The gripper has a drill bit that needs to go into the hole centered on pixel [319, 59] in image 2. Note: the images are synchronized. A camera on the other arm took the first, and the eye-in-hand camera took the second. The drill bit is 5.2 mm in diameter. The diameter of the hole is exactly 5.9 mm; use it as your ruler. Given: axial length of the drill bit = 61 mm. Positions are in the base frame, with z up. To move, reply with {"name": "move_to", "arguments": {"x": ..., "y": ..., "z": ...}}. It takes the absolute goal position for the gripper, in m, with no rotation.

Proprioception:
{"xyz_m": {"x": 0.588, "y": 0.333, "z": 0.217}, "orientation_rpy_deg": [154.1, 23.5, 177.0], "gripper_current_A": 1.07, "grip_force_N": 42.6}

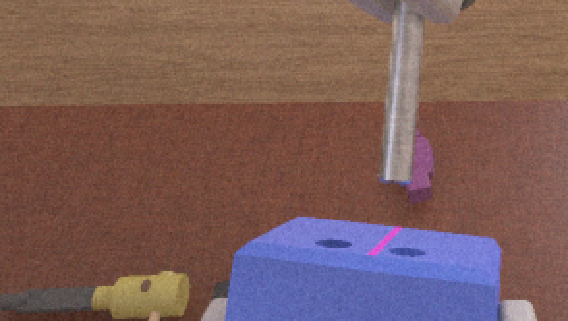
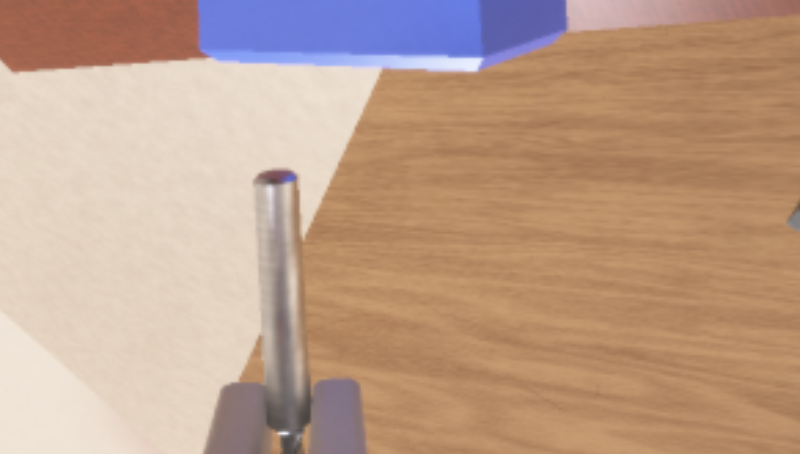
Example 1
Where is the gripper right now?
{"x": 0.588, "y": 0.333, "z": 0.217}
